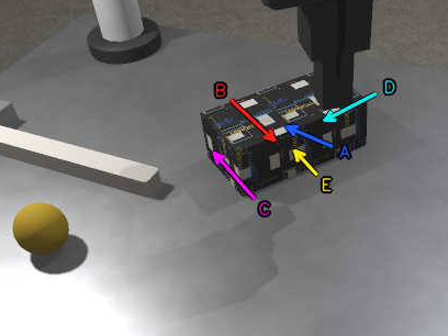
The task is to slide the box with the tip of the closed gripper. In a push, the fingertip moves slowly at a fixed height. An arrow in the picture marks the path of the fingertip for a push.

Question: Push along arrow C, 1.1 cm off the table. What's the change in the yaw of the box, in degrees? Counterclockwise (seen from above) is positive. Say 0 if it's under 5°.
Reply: -42
